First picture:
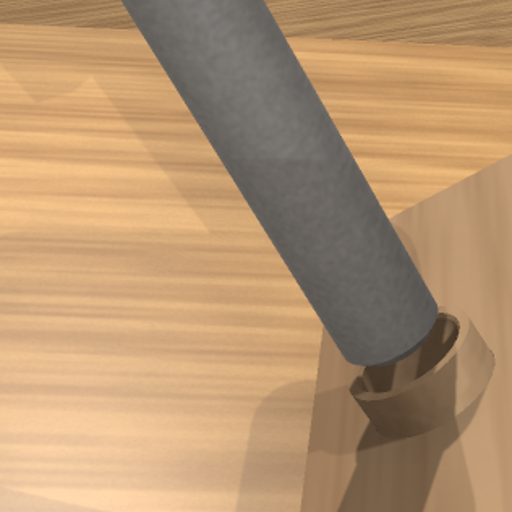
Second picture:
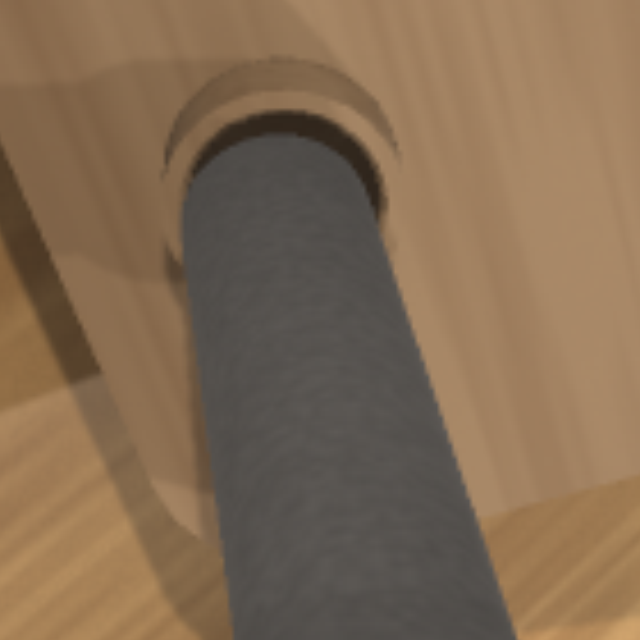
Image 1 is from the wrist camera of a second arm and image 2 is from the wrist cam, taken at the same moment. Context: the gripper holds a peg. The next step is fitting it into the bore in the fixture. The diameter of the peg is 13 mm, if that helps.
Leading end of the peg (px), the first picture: (396,340)
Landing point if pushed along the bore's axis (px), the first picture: (403,351)
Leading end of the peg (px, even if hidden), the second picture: (273,213)
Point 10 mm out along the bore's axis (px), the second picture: (286,272)
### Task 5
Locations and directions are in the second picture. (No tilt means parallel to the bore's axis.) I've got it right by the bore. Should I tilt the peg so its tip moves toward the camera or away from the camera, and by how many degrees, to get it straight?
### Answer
Tip away from the camera, 2°
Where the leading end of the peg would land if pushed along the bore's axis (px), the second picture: (272,202)
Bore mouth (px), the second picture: (283,208)
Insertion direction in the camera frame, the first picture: [0.53, 0.74, 0.42]
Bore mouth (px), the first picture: (407,352)
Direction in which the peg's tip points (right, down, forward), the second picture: [-0.13, -0.58, 0.80]
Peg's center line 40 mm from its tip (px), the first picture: (233,67)
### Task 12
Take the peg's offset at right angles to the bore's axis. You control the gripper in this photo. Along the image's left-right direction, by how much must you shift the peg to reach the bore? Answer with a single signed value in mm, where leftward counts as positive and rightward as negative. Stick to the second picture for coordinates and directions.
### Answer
-1 mm
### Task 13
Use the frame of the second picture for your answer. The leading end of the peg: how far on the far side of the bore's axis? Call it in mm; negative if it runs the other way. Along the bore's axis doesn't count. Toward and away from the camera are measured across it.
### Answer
-1
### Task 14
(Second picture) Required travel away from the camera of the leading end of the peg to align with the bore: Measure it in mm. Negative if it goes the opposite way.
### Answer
1
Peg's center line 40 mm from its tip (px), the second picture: (355,567)
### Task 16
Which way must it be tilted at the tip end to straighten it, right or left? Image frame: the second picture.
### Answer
right
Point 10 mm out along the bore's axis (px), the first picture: (365,290)
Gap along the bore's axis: 2 mm
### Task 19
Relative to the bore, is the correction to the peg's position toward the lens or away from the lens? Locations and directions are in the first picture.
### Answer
Toward the lens
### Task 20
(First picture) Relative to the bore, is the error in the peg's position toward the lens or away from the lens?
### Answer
Away from the lens
